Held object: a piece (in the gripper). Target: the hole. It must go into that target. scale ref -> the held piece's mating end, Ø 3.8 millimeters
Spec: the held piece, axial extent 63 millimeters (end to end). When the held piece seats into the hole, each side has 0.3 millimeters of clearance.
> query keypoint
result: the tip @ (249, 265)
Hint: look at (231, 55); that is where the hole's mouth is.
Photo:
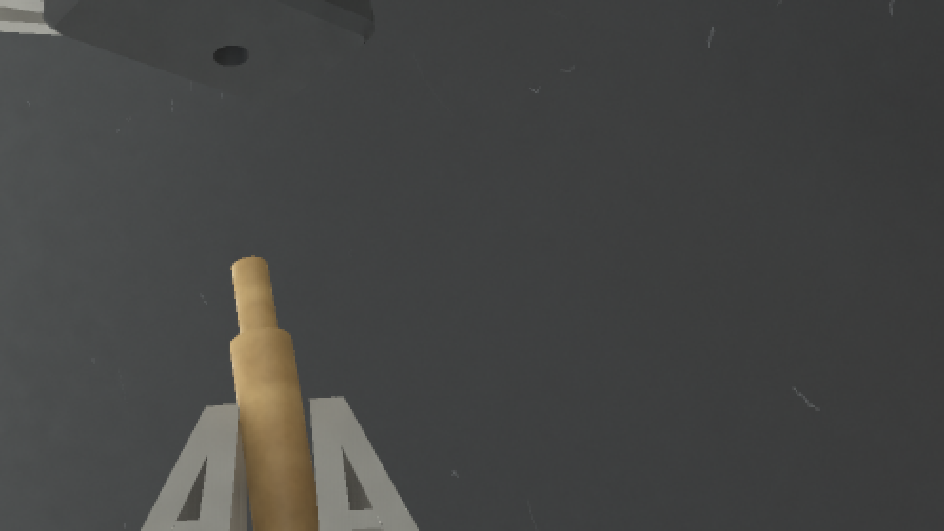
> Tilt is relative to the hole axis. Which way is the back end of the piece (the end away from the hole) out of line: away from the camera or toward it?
Toward it

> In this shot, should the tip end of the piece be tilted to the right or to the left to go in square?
It should be tilted to the right.

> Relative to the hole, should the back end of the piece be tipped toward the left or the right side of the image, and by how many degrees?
Toward the left side, 4 degrees

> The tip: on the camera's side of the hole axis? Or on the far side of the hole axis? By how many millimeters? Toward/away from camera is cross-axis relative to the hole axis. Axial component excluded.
1.8 mm to the camera's side
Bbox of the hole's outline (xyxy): [213, 45, 249, 65]
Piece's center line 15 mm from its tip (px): (269, 404)
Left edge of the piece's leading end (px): (231, 267)
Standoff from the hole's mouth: 27.5 mm
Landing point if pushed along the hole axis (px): (236, 46)
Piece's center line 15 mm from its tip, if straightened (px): (258, 410)
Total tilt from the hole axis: 6 degrees
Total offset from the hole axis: 1.9 mm
